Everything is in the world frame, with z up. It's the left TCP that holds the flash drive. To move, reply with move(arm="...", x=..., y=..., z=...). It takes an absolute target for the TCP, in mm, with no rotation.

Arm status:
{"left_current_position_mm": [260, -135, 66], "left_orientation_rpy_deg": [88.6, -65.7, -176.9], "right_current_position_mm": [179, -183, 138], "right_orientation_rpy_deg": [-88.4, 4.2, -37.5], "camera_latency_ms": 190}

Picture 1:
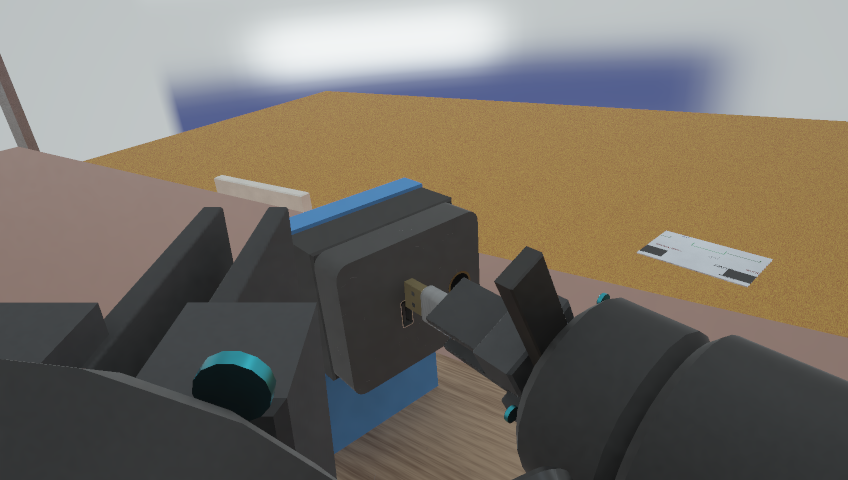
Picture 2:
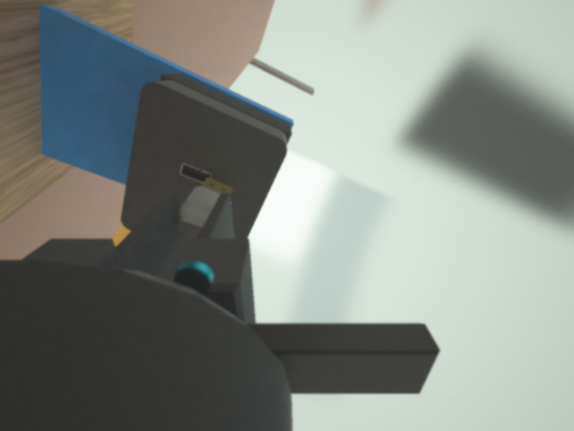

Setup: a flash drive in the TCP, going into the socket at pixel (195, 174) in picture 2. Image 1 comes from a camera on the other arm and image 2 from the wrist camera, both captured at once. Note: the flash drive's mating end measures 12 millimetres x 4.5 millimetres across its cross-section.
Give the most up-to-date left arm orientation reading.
[88.6, -65.7, -176.9]

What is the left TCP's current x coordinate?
260
